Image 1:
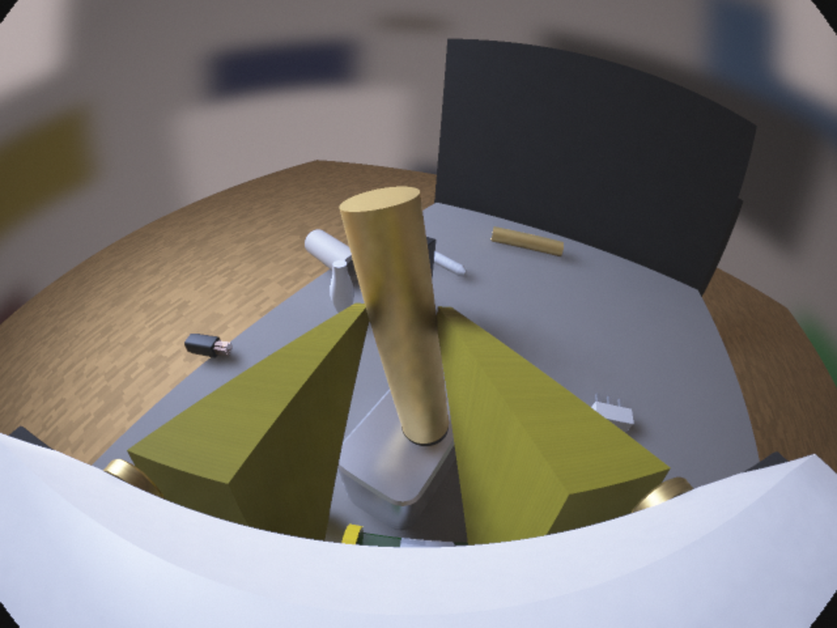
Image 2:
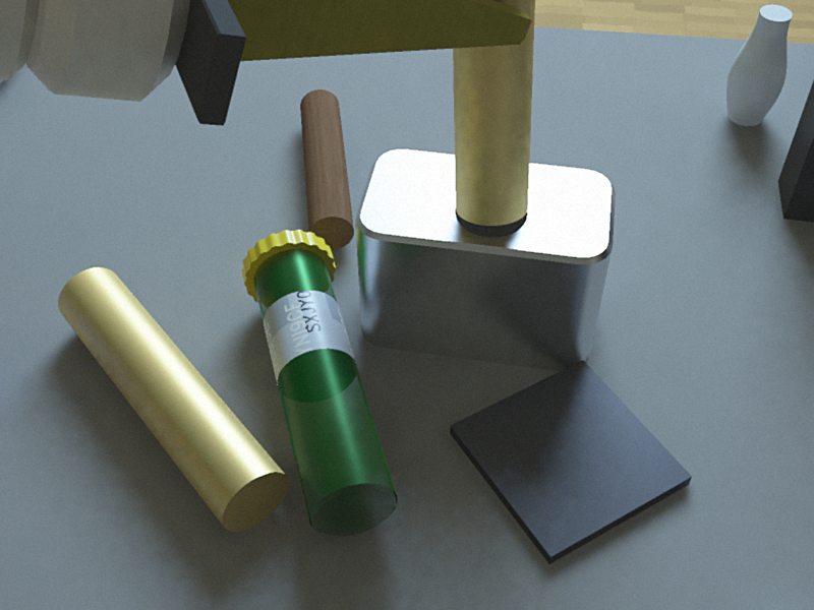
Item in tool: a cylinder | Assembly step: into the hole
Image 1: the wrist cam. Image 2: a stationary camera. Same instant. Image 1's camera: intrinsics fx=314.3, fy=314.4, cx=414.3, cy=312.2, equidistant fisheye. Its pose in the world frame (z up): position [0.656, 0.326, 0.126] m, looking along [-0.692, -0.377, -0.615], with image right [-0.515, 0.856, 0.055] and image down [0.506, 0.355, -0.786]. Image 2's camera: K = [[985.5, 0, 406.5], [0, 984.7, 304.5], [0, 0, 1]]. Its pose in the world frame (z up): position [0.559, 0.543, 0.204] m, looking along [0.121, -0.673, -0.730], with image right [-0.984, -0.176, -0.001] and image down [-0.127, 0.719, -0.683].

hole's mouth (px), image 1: (425, 425)
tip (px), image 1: (425, 423)
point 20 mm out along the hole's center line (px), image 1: (428, 404)
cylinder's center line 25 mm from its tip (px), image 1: (419, 393)
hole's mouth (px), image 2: (491, 212)
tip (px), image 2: (491, 206)
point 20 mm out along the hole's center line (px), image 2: (495, 165)
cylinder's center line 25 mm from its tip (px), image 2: (492, 138)
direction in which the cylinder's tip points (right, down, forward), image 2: [0.04, 0.81, 0.58]
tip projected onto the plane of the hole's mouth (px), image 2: (491, 212)
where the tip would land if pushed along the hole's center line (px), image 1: (425, 425)
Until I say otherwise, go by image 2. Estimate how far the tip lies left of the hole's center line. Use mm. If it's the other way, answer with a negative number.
0.0
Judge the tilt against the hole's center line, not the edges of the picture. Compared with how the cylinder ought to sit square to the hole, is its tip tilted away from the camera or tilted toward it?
Toward it
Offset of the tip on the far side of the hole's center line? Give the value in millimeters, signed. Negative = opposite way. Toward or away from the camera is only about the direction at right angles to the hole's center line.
0.0
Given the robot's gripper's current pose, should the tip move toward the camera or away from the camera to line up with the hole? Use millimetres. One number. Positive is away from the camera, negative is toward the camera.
0.0
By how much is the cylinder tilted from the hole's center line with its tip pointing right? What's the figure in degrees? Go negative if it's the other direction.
4
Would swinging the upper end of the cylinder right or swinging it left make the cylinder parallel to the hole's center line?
right
